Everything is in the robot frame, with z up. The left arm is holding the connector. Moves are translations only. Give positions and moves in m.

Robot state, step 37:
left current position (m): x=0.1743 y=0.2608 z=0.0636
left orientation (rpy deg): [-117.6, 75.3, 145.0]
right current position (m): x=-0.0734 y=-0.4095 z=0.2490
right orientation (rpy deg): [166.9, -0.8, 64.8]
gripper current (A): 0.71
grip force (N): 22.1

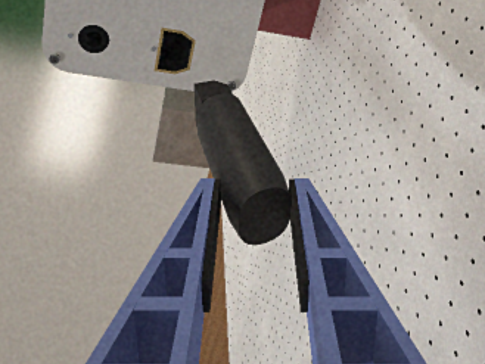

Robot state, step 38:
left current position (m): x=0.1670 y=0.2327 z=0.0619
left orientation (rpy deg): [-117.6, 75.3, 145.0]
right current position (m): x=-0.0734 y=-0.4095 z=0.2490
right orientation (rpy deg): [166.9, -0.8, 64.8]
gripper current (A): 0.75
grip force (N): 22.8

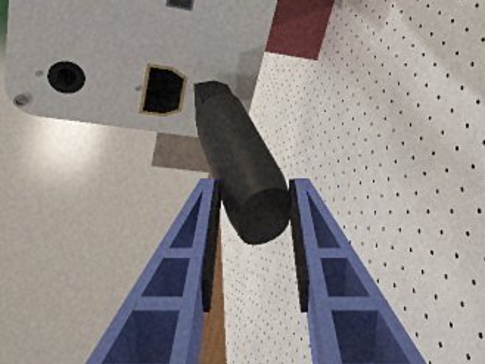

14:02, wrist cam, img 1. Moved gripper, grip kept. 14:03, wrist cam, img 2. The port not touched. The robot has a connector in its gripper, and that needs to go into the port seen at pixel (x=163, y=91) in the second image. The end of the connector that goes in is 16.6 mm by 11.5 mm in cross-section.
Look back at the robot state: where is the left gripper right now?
x=0.1670 y=0.2327 z=0.0619
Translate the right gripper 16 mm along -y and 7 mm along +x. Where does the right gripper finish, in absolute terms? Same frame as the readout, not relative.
x=-0.0664 y=-0.4255 z=0.2490
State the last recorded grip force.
22.8 N
